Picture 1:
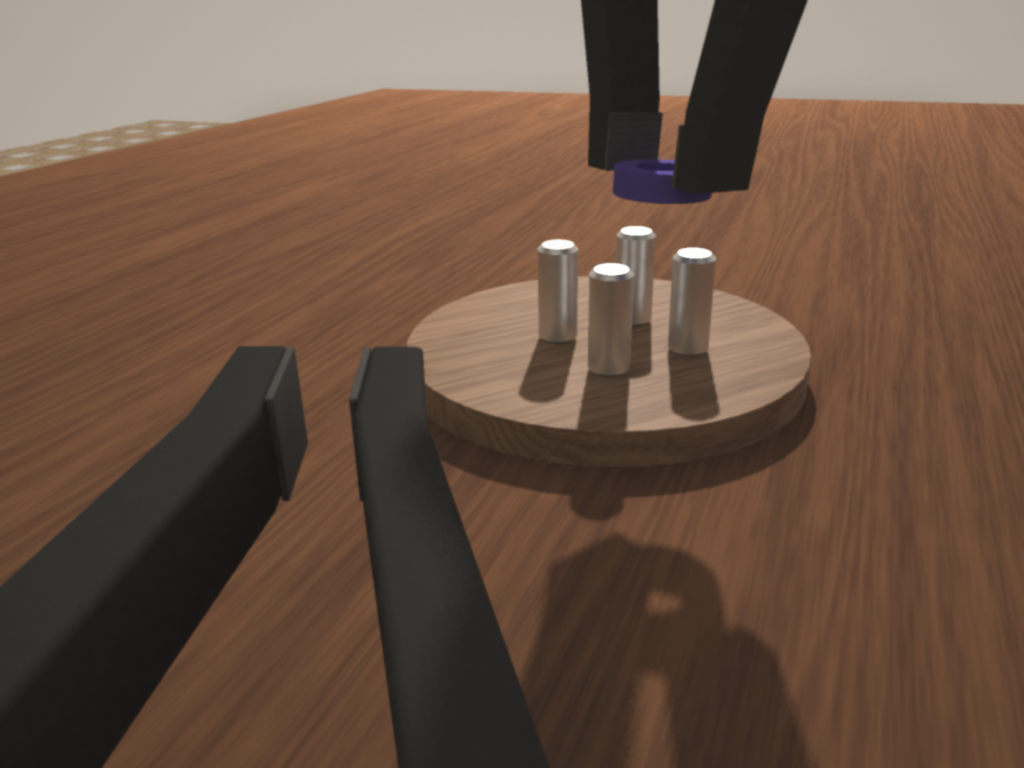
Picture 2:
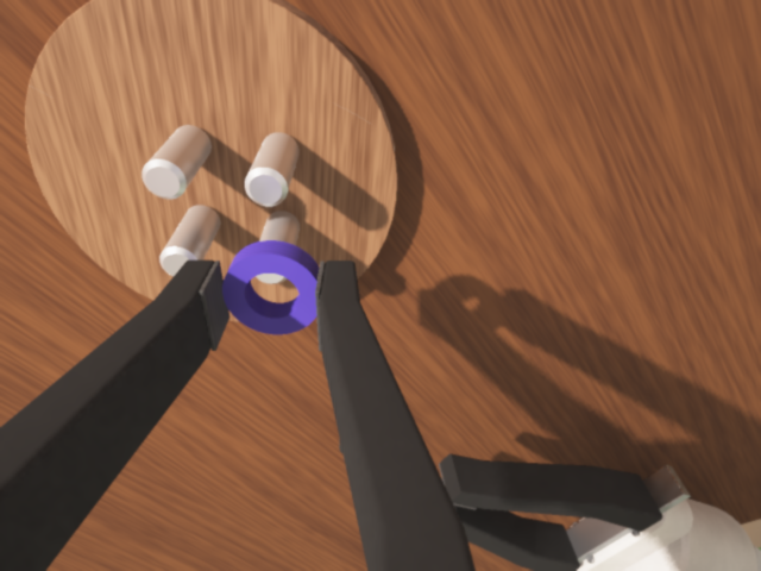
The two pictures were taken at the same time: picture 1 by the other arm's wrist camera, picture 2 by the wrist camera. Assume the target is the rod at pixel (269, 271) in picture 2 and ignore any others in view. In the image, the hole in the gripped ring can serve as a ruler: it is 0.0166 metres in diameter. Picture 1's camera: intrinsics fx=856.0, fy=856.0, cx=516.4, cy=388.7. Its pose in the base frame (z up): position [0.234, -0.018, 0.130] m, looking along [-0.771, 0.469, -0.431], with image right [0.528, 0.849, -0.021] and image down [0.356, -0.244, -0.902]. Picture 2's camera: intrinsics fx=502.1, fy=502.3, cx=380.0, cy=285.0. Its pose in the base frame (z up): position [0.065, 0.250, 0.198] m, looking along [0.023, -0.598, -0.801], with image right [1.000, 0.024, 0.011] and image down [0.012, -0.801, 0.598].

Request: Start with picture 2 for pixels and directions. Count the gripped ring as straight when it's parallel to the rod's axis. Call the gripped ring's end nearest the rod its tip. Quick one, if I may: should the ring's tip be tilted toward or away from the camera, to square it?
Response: Toward
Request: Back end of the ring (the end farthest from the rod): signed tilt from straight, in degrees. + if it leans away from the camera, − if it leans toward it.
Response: -3°
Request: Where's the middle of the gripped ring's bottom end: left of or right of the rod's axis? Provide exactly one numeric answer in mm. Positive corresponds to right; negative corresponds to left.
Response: 3.1
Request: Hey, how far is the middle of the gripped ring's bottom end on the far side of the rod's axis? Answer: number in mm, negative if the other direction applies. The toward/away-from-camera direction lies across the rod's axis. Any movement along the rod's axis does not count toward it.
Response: -14.2
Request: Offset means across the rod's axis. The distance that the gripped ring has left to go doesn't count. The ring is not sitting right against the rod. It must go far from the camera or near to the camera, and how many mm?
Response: Far from the camera, by 14.2 mm.
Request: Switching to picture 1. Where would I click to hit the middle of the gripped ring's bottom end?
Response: (661, 194)
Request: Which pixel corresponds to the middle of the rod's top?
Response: (611, 269)
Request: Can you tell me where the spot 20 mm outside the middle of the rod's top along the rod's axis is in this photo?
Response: (613, 205)
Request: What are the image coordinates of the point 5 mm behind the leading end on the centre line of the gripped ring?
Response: (662, 178)
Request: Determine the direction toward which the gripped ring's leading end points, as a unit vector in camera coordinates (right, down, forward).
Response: [-0.02, 0.92, 0.39]
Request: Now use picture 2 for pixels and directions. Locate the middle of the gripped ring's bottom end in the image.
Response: (277, 281)
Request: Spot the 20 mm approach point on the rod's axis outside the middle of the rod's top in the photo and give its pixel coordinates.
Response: (260, 306)
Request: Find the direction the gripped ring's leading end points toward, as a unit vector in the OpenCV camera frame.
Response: [0.00, -0.55, 0.83]
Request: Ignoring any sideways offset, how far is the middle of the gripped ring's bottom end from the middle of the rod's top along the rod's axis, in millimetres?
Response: 22.9 mm
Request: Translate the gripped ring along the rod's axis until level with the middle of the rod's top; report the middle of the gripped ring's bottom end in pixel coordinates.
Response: (287, 242)
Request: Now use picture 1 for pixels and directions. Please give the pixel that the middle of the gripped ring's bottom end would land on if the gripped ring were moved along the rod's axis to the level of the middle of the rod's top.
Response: (657, 267)
